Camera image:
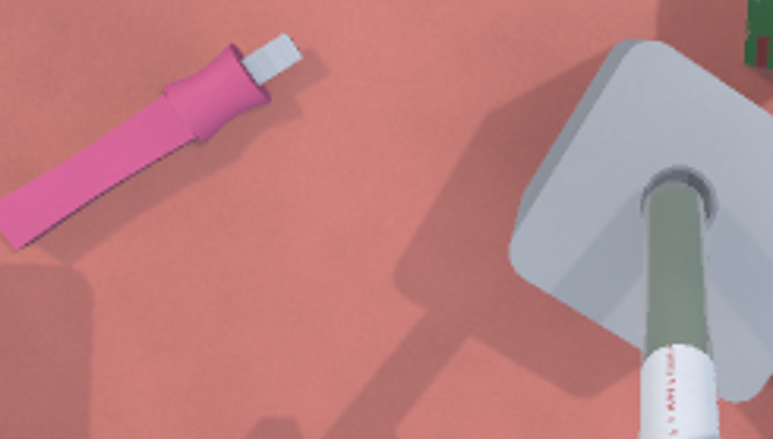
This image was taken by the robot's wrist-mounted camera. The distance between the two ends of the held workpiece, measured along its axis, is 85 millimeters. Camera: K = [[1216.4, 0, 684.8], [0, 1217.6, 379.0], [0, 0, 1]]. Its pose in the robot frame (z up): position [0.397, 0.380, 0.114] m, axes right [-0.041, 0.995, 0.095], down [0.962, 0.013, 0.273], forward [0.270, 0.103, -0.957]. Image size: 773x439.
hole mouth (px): (679, 204)
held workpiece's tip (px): (674, 205)
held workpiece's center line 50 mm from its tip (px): (679, 416)
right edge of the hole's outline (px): (712, 204)
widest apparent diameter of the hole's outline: 67 px
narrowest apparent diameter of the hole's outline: 66 px
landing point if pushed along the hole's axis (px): (671, 201)

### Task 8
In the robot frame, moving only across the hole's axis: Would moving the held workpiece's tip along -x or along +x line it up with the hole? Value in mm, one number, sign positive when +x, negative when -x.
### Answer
0.4

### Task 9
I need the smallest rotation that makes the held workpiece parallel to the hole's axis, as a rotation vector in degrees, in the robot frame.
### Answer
[-3, -20, 0]

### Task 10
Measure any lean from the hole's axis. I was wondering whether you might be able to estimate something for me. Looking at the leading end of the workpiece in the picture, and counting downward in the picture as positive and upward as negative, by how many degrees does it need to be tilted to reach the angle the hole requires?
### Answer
+20°

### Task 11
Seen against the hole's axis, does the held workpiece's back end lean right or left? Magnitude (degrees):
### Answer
left, 4°

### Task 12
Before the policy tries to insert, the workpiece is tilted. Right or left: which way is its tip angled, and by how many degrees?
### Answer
Right, 4 degrees

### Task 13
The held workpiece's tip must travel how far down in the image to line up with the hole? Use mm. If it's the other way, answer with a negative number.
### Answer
0.5

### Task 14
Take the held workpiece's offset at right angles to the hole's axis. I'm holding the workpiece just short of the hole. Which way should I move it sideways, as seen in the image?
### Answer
Right.

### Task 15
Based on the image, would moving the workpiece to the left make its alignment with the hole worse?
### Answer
Yes

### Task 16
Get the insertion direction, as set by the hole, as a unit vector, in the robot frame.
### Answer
[0.00, 0.00, -1.00]
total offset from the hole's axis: 1.3 mm
